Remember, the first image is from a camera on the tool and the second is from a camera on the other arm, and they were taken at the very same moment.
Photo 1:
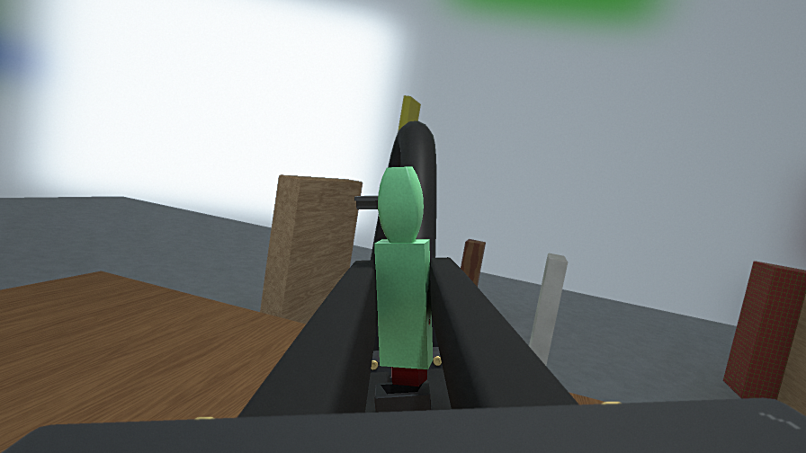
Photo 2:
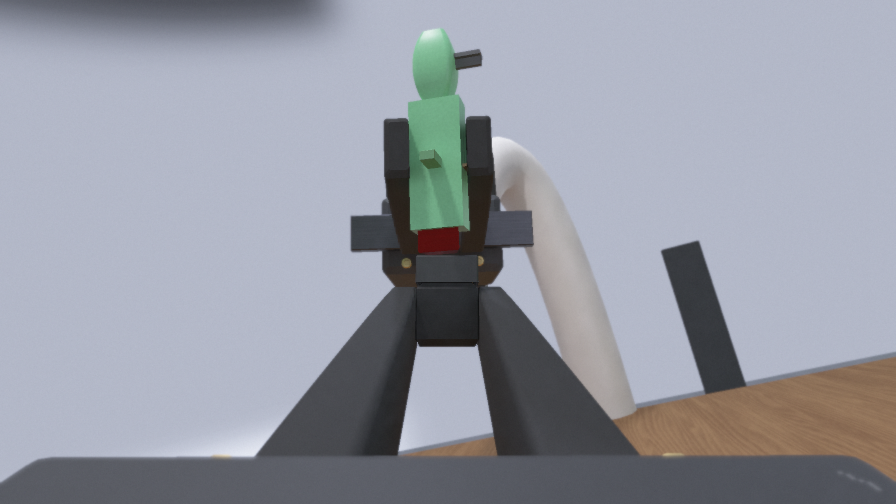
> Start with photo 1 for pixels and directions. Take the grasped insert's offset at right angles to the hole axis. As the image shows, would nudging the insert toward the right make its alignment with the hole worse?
Yes
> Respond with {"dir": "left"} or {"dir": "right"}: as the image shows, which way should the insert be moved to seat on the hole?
{"dir": "left"}
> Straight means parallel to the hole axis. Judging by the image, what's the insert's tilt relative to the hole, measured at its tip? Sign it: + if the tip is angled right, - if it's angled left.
-2°
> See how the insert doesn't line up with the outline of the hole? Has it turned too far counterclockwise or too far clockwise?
clockwise
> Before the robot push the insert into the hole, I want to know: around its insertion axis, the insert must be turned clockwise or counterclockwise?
Counterclockwise
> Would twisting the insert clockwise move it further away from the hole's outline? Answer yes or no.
Yes
